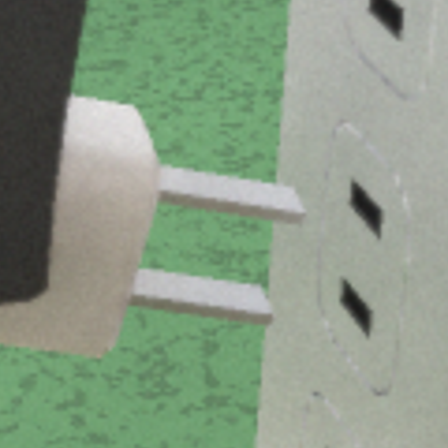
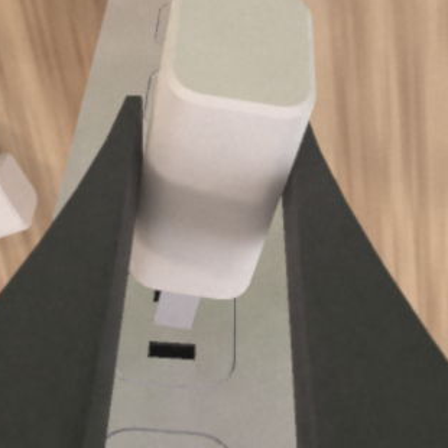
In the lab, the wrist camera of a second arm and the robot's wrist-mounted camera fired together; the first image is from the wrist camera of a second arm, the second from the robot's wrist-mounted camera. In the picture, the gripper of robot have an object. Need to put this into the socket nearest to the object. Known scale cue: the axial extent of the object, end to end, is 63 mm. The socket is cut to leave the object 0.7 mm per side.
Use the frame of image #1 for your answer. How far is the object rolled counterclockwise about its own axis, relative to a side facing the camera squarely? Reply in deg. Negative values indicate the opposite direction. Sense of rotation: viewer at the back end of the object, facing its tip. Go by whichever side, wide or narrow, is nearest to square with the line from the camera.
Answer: -26
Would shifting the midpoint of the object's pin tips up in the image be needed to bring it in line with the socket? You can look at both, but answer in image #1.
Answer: No
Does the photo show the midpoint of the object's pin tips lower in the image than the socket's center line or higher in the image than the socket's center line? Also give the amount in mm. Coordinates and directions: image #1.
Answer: Higher, 1 mm
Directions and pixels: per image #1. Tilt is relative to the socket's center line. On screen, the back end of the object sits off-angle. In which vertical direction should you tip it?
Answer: Down
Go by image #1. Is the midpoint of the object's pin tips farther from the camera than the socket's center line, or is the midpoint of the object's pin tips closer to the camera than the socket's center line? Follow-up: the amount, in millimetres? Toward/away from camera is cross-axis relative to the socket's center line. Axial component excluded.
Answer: Closer, 1 mm
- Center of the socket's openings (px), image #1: [360, 258]
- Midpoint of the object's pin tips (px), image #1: [284, 257]
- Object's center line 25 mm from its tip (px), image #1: [65, 223]
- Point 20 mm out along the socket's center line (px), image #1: [191, 280]
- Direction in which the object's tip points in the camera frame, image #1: [0.96, 0.16, 0.24]
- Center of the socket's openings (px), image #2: [174, 322]
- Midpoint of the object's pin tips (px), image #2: [175, 290]
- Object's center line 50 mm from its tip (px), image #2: [225, 102]
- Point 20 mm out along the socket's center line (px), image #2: [175, 239]
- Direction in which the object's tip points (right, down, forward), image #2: [-0.13, 0.75, 0.65]
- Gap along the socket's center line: 9 mm
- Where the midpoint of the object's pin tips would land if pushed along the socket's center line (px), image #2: [174, 328]
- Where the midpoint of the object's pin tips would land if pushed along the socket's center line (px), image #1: [361, 247]
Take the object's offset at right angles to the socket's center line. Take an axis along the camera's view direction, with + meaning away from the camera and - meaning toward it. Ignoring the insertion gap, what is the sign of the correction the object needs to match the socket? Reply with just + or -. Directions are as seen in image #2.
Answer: +
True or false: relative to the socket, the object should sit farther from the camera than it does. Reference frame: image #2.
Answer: True
